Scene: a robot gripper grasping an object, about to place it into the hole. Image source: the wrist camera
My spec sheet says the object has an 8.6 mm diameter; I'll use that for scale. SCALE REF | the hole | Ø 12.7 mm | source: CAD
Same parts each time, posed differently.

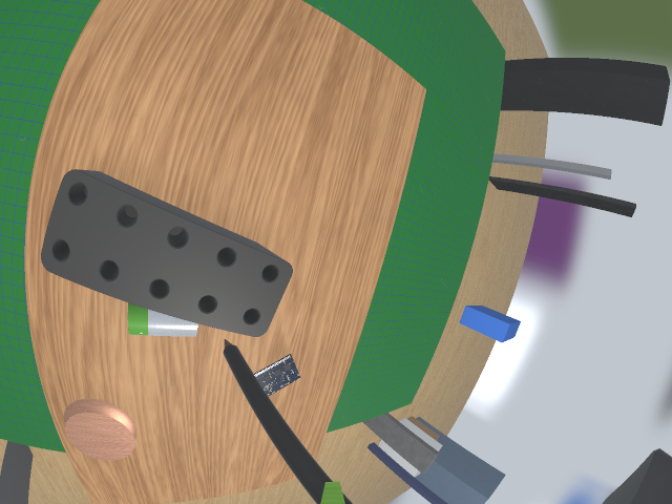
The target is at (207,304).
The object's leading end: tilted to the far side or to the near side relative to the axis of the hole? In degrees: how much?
0.0°
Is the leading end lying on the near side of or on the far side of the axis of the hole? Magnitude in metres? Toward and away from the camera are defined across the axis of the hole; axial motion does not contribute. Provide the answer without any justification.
0.000 m

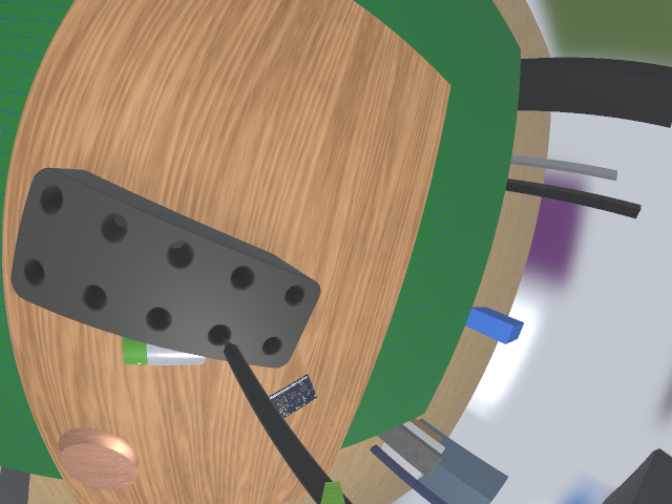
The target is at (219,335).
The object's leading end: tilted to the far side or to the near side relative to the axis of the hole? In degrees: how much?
0.1° to the near side

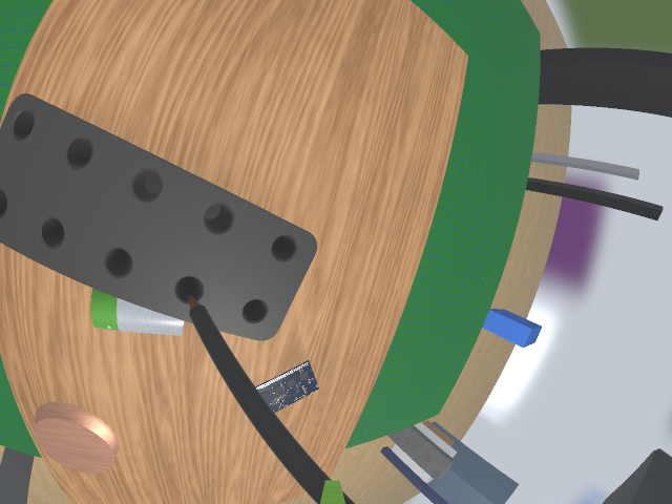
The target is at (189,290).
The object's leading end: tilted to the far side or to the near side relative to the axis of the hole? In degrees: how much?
18.3° to the near side
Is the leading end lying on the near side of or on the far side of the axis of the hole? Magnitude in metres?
0.002 m to the far side

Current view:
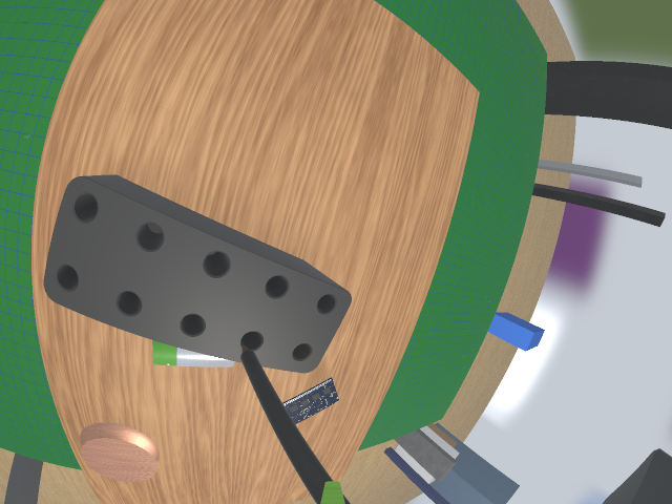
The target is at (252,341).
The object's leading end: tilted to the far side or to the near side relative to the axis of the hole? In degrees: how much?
4.1° to the far side

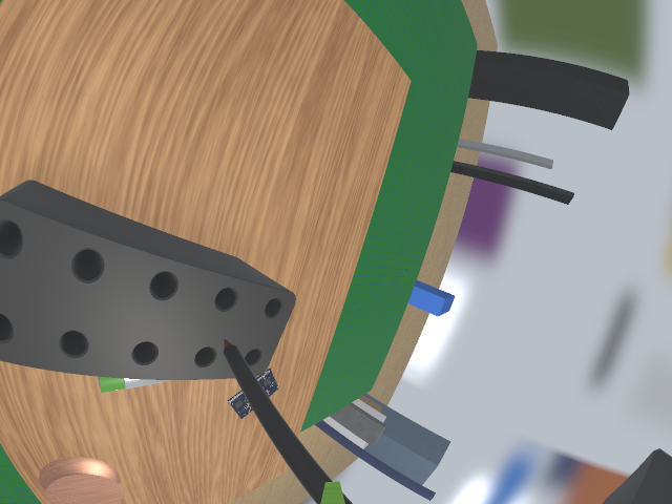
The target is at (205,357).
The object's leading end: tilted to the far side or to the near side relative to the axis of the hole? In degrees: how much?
11.9° to the far side
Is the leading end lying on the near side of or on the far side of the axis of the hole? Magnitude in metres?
0.002 m to the near side

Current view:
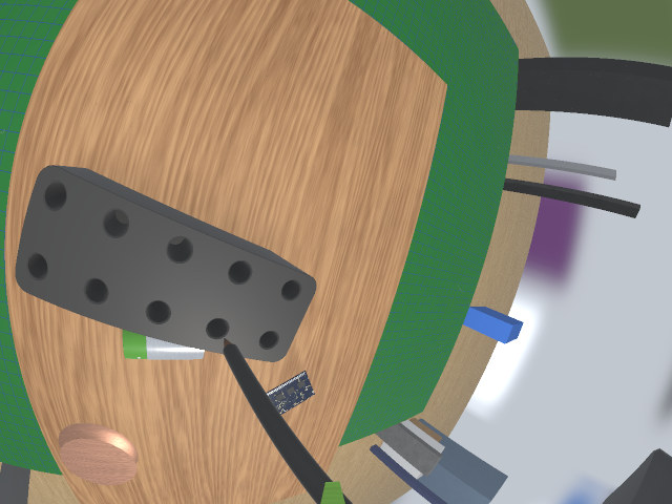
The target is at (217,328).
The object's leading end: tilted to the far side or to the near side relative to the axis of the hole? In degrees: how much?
0.3° to the near side
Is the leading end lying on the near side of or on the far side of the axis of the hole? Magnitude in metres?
0.001 m to the far side
